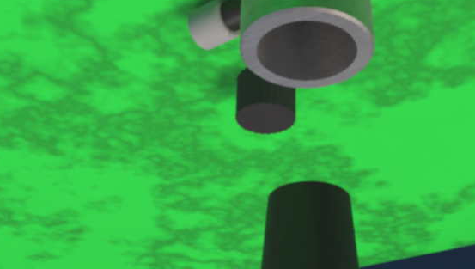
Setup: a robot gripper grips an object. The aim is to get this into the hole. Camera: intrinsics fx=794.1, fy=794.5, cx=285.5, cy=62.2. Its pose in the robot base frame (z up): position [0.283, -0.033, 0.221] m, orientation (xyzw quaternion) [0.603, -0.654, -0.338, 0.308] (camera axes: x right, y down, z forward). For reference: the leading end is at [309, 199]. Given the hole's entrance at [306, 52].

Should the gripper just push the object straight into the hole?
Yes. It's lined up and straight, so push it straight in.
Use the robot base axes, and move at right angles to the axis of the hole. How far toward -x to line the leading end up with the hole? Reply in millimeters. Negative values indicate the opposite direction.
0.3
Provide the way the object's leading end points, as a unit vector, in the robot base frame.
[0.00, 0.00, -1.00]
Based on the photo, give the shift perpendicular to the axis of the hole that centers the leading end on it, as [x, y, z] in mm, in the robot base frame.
[-0.3, 0.0, 0.0]
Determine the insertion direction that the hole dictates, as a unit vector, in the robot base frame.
[0.00, 0.00, -1.00]
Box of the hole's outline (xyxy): [256, 20, 357, 80]
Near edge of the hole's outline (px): [306, 20]
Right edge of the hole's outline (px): [357, 51]
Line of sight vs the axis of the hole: 54°
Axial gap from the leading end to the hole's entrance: 22.5 mm
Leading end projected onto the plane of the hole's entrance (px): [306, 50]
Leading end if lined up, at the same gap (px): [308, 201]
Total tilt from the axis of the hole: 0°
